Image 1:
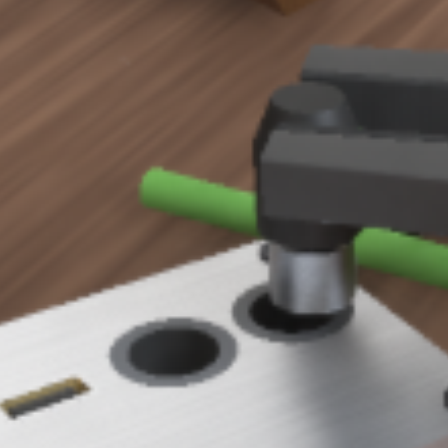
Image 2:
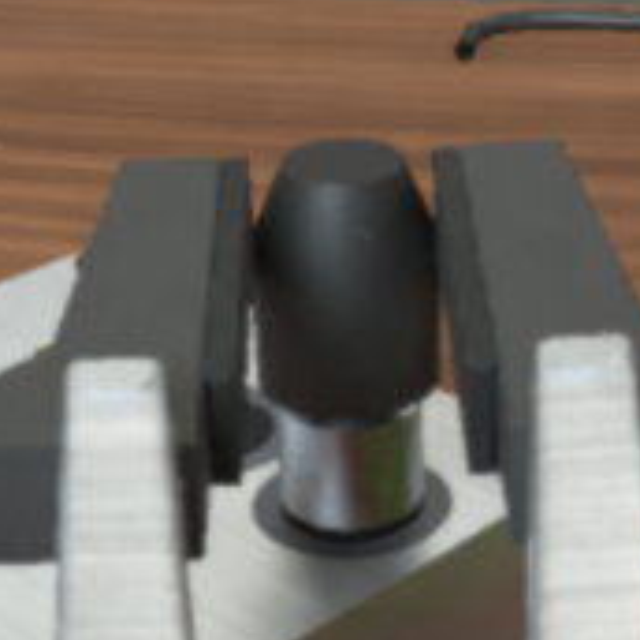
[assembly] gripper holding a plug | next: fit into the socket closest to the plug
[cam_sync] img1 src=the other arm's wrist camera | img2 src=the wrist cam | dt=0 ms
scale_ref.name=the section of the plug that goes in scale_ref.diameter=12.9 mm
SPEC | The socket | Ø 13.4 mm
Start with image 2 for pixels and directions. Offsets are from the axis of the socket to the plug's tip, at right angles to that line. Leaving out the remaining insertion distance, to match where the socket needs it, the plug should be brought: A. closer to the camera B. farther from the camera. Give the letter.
B

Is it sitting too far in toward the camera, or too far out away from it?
Too far in toward the camera
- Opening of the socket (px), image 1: x=293, y=310
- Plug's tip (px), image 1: x=313, y=303
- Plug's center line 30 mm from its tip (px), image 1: x=308, y=125
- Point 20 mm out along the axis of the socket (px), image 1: x=289, y=195
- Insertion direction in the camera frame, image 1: [-0.06, 0.85, 0.53]
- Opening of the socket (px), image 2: x=352, y=503
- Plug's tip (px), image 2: x=352, y=508
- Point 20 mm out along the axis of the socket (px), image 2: x=343, y=313
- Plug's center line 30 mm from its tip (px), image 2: x=343, y=209
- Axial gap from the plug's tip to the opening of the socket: 1.5 mm
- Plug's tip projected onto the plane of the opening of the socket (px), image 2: x=353, y=521
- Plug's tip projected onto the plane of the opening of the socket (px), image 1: x=313, y=311
